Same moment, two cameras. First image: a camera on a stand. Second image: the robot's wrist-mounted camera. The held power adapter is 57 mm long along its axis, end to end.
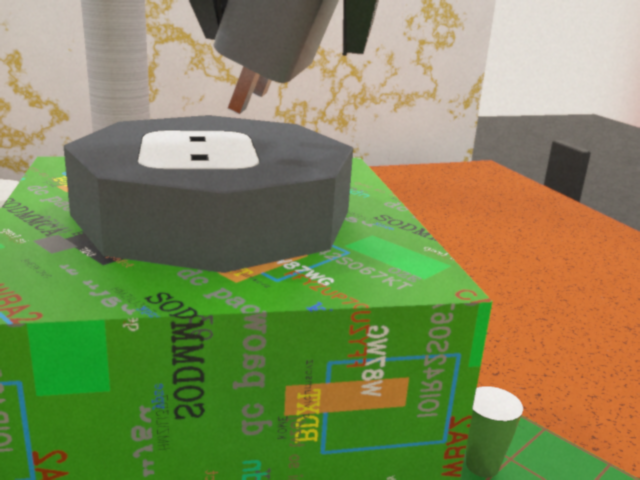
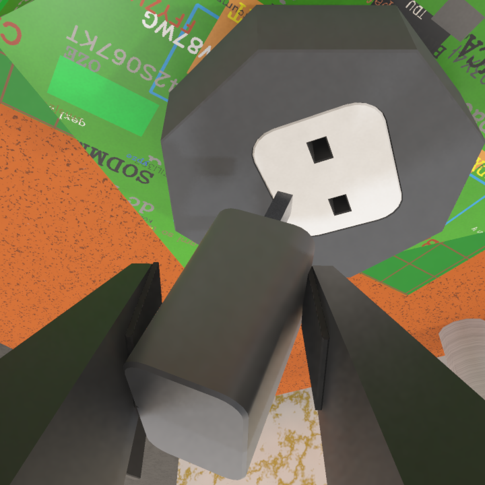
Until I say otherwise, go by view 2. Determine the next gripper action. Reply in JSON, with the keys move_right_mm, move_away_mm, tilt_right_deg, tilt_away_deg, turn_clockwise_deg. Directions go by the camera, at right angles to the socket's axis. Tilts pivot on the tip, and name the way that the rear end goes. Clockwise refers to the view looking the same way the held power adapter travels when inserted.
{"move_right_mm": 14.8, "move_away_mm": -2.8, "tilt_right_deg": 20, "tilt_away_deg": 7, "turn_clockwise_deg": -23}
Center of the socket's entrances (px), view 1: (198, 147)
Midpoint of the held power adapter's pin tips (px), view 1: (247, 101)
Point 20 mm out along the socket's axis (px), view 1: (197, 82)
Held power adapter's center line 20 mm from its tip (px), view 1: (271, 41)
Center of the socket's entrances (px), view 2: (330, 179)
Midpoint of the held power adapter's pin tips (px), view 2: (281, 232)
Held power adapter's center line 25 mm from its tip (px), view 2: (248, 302)
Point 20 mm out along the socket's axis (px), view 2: (340, 233)
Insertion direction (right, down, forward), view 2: [0.00, -0.76, 0.65]
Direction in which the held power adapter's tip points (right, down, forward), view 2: [0.36, -0.67, 0.64]
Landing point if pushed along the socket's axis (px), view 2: (279, 193)
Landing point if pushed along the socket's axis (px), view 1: (247, 148)
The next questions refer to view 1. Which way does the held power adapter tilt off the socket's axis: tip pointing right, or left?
Left
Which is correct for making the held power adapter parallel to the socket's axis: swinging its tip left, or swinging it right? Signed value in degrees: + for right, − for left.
19
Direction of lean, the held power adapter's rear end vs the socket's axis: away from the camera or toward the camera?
Toward
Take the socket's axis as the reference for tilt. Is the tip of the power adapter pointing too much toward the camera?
No
